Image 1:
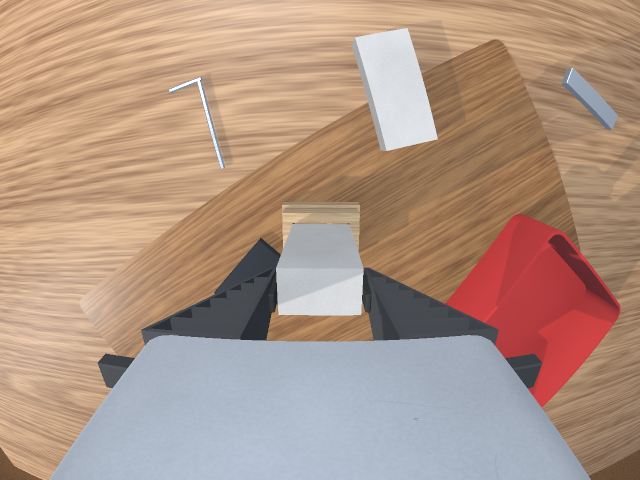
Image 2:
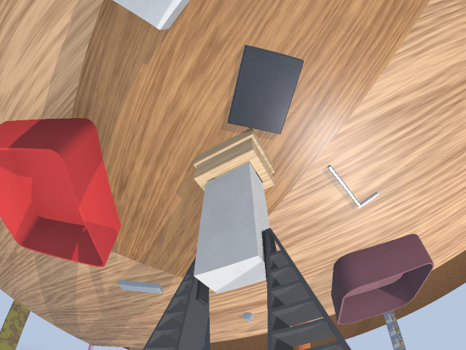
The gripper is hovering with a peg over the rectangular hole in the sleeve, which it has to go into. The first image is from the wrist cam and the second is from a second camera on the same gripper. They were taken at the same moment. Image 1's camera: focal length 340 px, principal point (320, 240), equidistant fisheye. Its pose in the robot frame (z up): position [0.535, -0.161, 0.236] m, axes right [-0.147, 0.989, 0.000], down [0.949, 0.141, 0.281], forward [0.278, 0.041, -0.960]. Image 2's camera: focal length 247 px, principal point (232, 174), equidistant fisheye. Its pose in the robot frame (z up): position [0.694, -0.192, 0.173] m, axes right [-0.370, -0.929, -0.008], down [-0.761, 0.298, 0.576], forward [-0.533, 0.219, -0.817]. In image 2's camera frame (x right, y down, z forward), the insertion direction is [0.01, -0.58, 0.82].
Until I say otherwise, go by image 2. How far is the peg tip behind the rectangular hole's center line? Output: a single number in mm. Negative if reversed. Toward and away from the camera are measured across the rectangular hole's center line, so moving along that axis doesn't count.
0.0
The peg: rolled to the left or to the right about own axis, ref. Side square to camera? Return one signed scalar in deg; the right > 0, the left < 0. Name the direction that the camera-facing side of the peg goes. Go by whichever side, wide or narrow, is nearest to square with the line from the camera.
-29.5
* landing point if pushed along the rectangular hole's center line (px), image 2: (234, 181)
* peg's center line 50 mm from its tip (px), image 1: (320, 269)
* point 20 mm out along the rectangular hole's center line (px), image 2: (234, 199)
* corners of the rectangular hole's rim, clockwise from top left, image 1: (292, 223), (349, 223), (348, 256), (293, 256)
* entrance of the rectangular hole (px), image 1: (321, 239)
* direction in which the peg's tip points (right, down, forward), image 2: [0.00, -0.57, 0.82]
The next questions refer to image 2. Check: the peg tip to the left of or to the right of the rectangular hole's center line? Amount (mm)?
0.0 mm
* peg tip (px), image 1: (321, 240)
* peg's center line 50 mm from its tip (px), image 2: (234, 237)
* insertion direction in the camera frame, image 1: [0.00, -0.28, 0.96]
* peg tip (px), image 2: (234, 183)
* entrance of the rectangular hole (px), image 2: (234, 181)
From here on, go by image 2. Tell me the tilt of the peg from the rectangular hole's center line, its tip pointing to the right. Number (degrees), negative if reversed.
-0.6
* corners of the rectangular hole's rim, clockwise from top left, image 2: (205, 181), (249, 160), (263, 182), (221, 200)
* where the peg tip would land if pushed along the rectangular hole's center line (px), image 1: (321, 239)
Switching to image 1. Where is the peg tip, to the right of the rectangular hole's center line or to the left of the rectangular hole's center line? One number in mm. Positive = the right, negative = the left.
0.0
